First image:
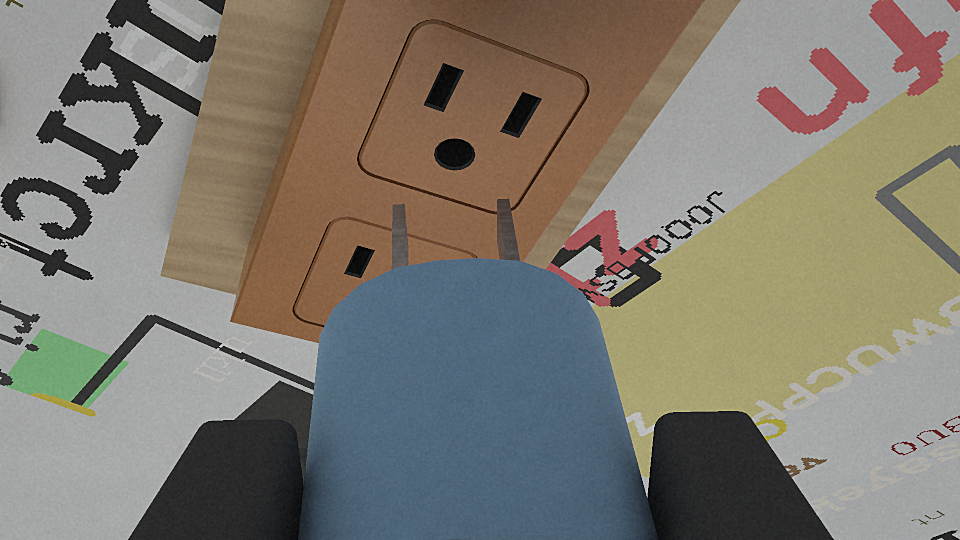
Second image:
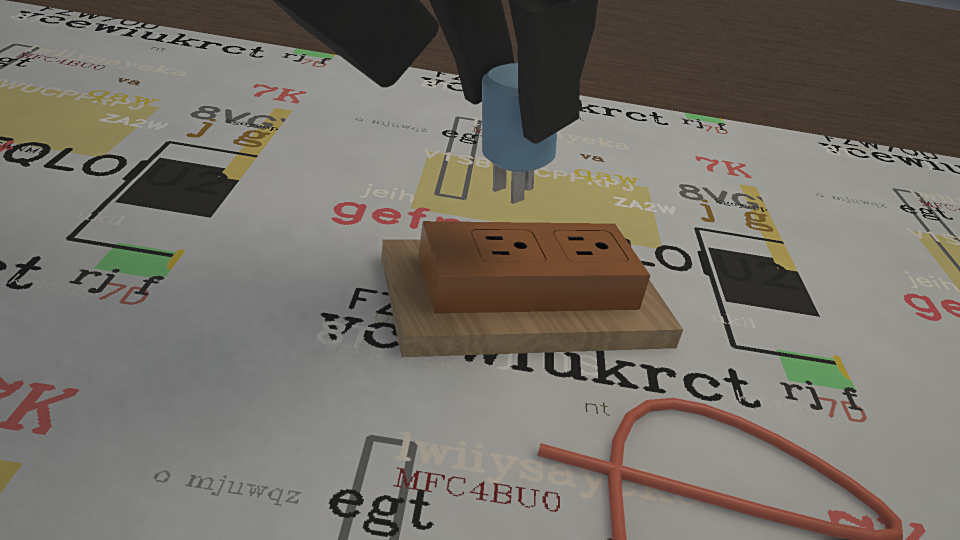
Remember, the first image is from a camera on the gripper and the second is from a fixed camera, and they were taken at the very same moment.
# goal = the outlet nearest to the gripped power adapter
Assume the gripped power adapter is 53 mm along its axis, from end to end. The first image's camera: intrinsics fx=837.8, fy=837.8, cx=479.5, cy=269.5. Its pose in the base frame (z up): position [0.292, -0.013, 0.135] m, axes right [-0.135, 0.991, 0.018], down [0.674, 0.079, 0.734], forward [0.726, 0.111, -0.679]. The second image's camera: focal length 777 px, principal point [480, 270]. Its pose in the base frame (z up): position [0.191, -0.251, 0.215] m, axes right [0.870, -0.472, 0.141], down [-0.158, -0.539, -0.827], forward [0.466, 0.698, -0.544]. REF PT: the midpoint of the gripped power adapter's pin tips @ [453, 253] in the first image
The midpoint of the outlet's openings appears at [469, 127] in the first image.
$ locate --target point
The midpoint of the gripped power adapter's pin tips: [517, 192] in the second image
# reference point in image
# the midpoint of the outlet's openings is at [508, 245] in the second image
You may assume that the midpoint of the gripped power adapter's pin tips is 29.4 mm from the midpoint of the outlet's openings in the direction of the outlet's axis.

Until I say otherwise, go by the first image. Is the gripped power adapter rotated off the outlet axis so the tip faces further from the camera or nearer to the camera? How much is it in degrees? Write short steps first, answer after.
If it were straight, the gripped power adapter would be seen about 46° from end-on
It's seen about 38° from end-on
Its tail end leans 46 - 38 = 8° nearer to the camera, so its tip points further from the camera
Final answer: further, 8°
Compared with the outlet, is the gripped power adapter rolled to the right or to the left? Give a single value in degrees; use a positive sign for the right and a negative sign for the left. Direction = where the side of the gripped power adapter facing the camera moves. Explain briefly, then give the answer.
Across its tip, its midline runs from [397, 256] to [508, 250]
Matched to the outlet, that would run from [400, 237] to [503, 267]
So it's rolled about 24° to the left
Final answer: -24
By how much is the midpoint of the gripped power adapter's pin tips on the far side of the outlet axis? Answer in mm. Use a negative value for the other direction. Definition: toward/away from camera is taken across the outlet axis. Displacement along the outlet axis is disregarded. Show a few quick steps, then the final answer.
The first image: tip at [453, 253], outlet at [469, 127]
The second image: tip at [517, 192], outlet at [508, 245]
Let g be the gap along the axis, d the offset away from the first image's camera, and s the offset to the right in the first image
s ≈ -2.4 mm
In the first image it looks 15.9 mm out along the axis: 0.61 g + 0.79 d + 0.01 s = 15.9
In the second image it looks 23.5 mm out along the axis: 0.86 g + 0.35 d + 0.38 s = 23.5
Solving: g = 29.4 mm, d = -2.6 mm
Final answer: -2.6
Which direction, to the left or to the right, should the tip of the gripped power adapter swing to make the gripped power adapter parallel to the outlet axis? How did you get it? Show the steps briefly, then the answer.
Tip at [453, 253]
30 mm back along its center line: [467, 437]
If it were straight, that would be at [451, 461]
The difference has a component of 16.0 px to the right
At about 9.79 px/mm, that's 16.0 / 9.79 = 1.6 mm
Its tail end leans asin(1.6 / 30) = 3° that way, so its tip points to the left
Final answer: right
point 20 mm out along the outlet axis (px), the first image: [470, 216]
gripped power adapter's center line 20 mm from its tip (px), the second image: [518, 150]
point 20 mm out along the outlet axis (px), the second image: [515, 207]
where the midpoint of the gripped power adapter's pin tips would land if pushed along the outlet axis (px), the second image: [506, 248]
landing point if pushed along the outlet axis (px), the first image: [453, 113]
